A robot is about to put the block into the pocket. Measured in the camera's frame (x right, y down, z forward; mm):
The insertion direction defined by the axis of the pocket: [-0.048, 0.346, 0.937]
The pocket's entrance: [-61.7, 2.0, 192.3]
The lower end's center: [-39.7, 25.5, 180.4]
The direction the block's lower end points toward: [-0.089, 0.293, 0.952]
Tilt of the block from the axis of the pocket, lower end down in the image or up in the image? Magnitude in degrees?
3.1° up

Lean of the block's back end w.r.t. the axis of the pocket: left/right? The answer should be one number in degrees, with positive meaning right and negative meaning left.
2.4

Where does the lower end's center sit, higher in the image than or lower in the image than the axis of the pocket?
lower

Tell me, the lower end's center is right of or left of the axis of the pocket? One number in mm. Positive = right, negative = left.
22
